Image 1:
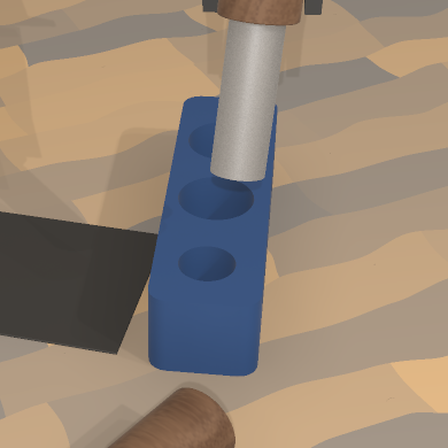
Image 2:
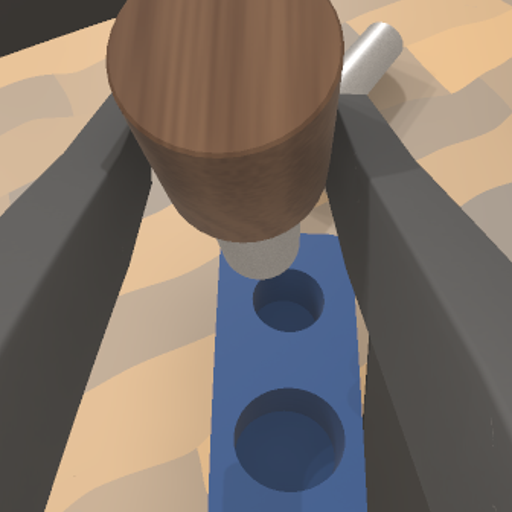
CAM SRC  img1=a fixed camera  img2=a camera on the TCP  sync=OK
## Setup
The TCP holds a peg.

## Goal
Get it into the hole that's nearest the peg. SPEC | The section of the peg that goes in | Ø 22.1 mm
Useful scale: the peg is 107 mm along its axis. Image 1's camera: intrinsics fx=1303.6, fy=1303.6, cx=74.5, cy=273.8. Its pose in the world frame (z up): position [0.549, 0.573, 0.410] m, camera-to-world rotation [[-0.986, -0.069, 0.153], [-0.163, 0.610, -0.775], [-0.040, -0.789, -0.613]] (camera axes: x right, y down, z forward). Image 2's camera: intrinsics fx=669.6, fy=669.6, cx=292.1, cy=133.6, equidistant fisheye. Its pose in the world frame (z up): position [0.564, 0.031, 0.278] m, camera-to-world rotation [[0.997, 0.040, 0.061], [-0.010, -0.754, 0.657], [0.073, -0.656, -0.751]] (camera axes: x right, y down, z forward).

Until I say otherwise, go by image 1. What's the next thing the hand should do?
Swing the peg's tail end 5 degrees left and 18 degrees towards the camera, pivoting on its leading end. Move the peg 11.1 mm left and 3.5 mm towards the camera. Then slide it straight in.
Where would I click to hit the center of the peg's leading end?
[237, 173]
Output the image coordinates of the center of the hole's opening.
[206, 263]
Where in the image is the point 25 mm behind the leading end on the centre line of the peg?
[245, 112]
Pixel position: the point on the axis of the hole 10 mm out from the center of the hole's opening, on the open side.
[207, 244]
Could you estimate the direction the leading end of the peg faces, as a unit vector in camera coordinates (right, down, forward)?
[-0.08, 0.93, 0.35]
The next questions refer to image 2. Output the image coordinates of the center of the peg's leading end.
[260, 241]
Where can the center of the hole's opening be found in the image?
[288, 299]
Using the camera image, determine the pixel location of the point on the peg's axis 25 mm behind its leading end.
[255, 216]
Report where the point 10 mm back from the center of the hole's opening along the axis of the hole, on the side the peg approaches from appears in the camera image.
[290, 285]
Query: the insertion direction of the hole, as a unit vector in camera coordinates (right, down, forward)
[-0.07, 0.66, 0.75]
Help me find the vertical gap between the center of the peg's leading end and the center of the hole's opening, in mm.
43.7
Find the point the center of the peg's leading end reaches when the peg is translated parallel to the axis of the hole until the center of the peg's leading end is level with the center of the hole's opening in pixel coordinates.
[256, 309]
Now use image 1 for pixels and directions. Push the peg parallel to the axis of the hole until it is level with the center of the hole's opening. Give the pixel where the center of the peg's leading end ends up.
[233, 259]
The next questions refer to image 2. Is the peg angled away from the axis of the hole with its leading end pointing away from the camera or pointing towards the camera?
Away
